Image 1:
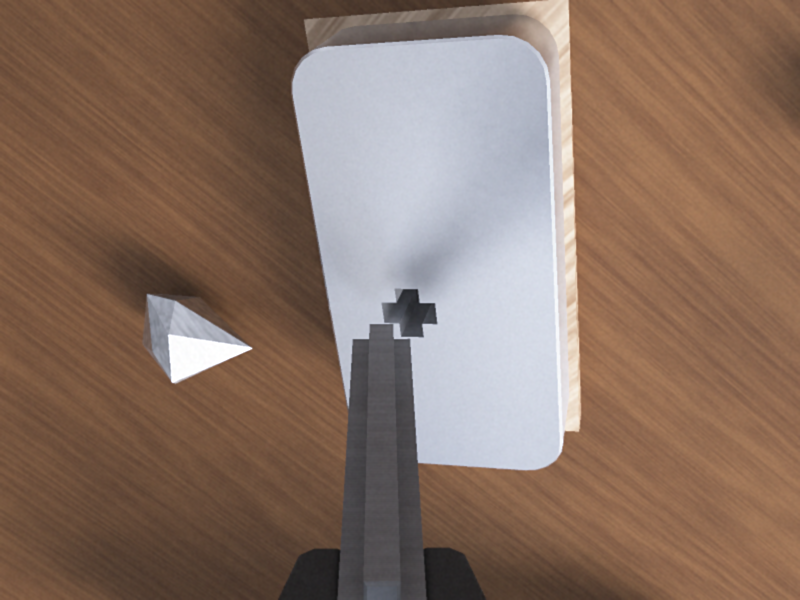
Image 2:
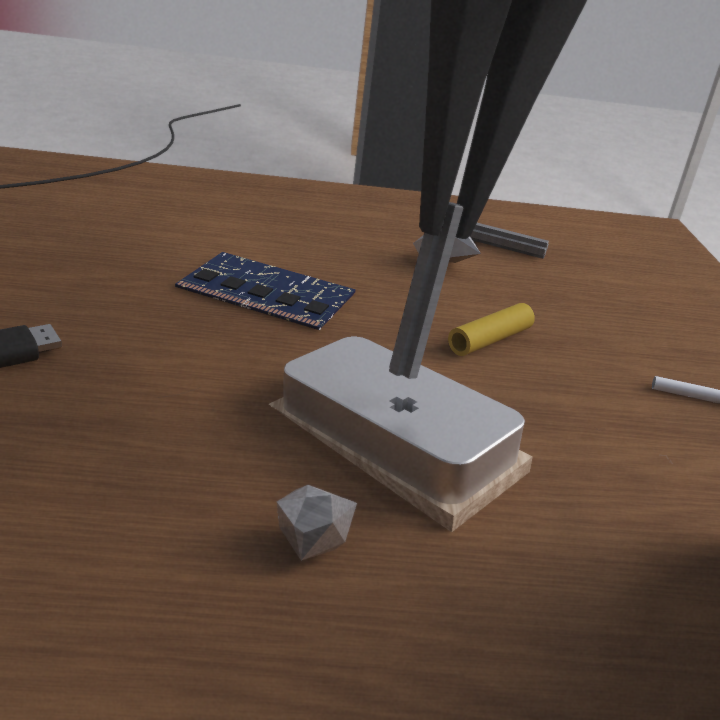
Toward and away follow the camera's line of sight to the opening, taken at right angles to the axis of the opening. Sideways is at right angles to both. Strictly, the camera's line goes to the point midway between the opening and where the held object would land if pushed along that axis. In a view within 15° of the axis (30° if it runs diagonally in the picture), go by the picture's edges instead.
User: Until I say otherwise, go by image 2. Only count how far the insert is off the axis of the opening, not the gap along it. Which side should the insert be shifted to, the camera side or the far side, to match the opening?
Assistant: The far side, 1.1 mm.
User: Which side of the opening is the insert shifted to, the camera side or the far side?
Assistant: The camera side, 1.1 mm.
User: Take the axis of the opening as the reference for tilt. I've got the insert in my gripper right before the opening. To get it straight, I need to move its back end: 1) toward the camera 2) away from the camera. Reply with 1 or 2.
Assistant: 1
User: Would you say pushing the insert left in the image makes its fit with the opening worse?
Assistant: Yes
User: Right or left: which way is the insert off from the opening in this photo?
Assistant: It's off to the left.
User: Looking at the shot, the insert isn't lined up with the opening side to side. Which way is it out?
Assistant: Left
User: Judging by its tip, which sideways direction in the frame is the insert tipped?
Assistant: Left
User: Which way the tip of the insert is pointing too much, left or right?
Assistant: It points too much to the left.
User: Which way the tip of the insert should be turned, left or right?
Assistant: It should be turned to the right.
